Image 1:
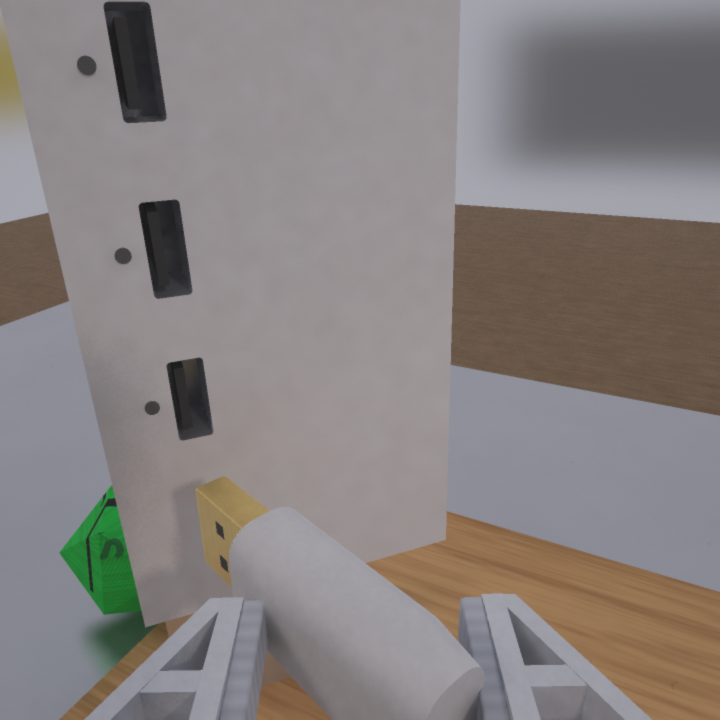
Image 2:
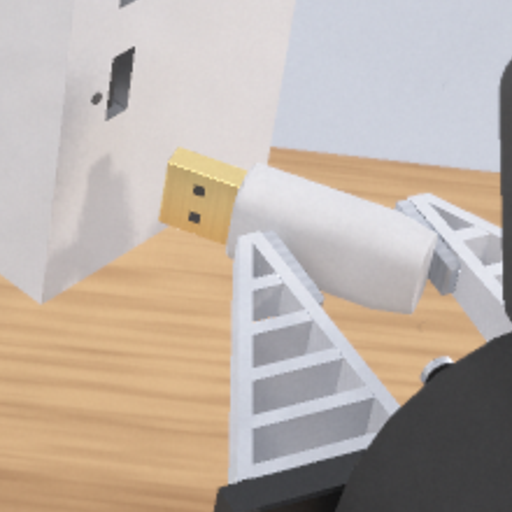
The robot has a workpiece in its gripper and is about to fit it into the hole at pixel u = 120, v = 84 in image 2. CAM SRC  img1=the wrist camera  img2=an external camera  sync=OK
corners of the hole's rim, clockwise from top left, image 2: (112, 58), (135, 45), (127, 109), (104, 122)
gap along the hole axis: 12 mm
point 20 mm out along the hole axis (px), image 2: (216, 149)
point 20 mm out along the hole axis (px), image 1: (212, 475)
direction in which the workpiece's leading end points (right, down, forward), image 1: [-0.67, -0.30, 0.68]
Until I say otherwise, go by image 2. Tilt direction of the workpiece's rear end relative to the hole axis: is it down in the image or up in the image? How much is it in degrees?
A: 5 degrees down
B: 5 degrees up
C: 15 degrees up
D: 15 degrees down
C
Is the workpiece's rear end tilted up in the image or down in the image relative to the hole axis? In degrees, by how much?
up, 15 degrees
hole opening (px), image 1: (190, 399)
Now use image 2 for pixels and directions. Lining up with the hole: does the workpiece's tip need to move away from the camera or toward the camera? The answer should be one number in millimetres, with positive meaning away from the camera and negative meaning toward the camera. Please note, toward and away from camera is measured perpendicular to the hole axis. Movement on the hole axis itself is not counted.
-9
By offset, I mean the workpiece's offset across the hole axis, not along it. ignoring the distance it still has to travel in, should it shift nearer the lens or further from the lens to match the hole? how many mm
nearer the lens, 9 mm
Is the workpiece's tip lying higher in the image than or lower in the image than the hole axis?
lower
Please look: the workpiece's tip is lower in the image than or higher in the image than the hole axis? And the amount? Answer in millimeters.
lower, 8 mm
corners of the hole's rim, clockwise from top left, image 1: (165, 363), (202, 356), (213, 434), (179, 441)
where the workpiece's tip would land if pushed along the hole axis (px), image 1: (201, 471)
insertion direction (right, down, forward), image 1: [-0.36, -0.38, 0.85]
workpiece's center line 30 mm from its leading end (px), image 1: (366, 654)
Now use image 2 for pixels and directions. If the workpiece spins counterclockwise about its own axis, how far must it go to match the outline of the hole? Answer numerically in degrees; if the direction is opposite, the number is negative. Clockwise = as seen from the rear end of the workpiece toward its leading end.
1
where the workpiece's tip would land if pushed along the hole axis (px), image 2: (112, 145)
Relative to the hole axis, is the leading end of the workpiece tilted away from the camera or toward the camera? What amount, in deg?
toward, 16 degrees
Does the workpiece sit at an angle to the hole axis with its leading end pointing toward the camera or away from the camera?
toward
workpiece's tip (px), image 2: (167, 183)
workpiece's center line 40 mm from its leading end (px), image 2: (414, 271)
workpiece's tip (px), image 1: (214, 518)
